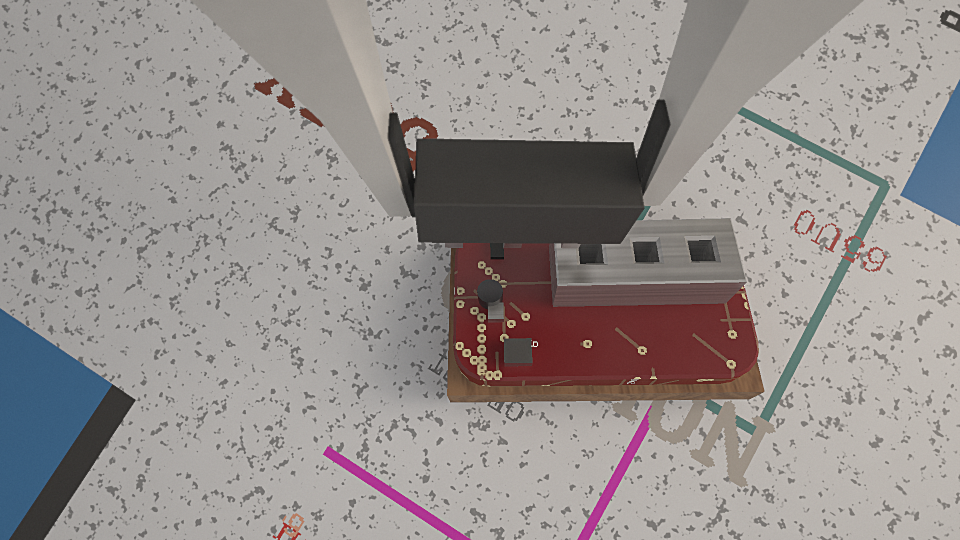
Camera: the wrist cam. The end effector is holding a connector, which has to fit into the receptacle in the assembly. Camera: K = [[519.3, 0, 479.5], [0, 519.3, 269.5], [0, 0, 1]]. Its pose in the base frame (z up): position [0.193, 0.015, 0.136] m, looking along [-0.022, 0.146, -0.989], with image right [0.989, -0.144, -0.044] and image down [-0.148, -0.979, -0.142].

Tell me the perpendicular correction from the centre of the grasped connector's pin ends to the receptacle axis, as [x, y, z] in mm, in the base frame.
[29.3, -3.1, -0.2]
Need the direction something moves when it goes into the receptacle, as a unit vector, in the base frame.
[-0.04, -0.30, -0.95]
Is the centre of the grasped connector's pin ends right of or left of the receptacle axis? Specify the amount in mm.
27.8 mm left
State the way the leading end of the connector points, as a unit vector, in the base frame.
[-0.13, -0.25, -0.96]
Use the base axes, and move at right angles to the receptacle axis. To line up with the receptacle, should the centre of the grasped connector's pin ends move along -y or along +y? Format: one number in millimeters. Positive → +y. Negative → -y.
-3.1
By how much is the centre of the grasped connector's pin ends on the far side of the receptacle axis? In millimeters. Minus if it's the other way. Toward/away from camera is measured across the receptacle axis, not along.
-9.7
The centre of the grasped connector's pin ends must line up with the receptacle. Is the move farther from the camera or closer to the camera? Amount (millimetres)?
9.7 mm farther
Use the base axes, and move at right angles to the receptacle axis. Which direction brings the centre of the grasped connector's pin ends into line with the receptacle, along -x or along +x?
+x
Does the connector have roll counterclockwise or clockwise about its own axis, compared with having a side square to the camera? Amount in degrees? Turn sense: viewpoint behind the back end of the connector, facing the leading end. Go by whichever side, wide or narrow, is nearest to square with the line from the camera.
15° counterclockwise
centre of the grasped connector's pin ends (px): x=511, y=240
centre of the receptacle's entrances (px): x=646, y=250
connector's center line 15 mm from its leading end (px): x=521, y=202
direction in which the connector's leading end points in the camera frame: [-0.05, 0.40, 0.92]
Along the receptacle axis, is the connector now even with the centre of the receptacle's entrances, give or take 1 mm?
no
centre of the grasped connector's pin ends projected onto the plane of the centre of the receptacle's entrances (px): x=511, y=256
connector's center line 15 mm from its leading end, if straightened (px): x=512, y=199
